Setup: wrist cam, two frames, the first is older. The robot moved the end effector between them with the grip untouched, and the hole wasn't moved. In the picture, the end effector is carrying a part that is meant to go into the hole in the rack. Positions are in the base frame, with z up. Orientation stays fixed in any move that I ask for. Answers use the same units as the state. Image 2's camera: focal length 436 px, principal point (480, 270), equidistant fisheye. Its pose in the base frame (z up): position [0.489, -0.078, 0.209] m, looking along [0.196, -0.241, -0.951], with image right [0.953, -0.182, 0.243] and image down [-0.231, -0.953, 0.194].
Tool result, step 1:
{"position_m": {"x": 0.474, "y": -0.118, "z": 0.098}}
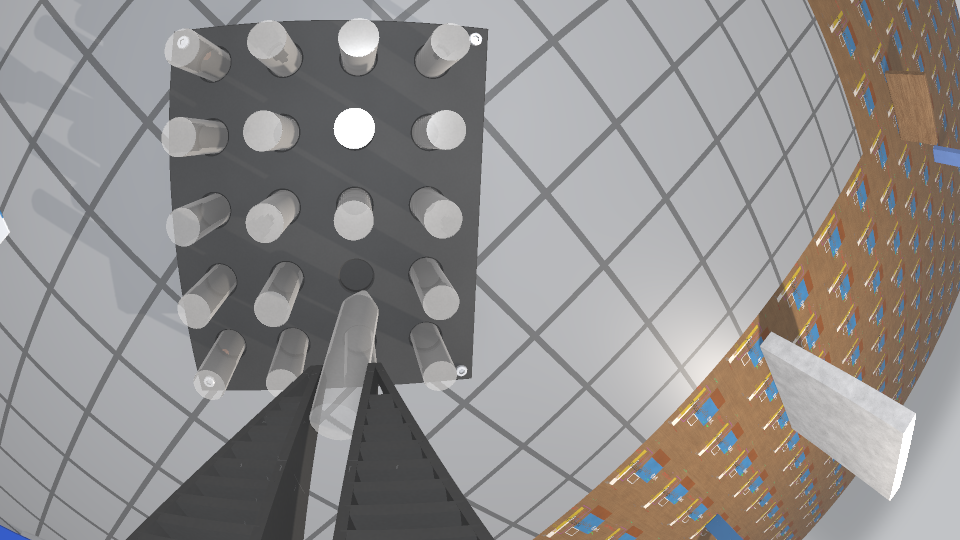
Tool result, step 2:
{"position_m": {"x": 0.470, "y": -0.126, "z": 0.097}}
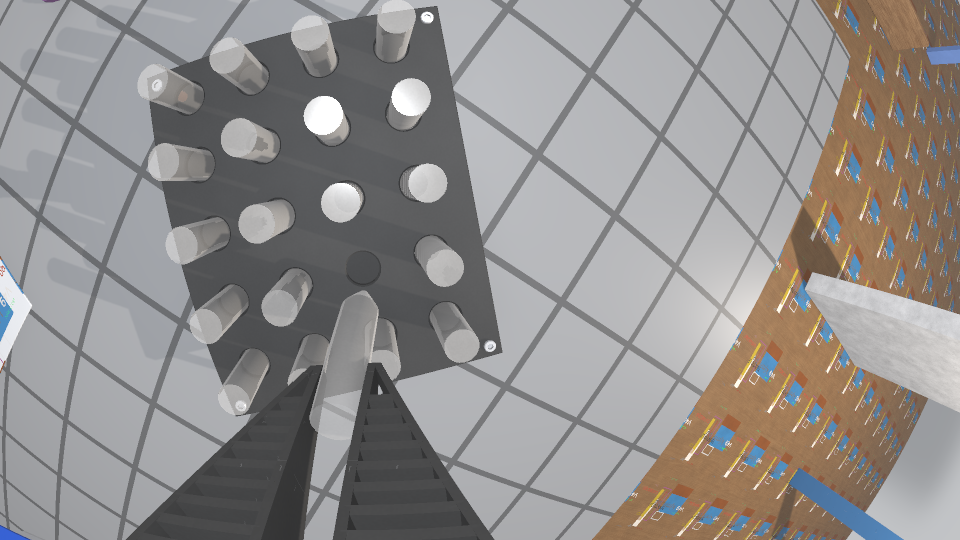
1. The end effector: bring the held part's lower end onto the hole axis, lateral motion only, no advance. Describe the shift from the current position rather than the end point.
{"x": 0.000, "y": 0.004, "z": 0.000}
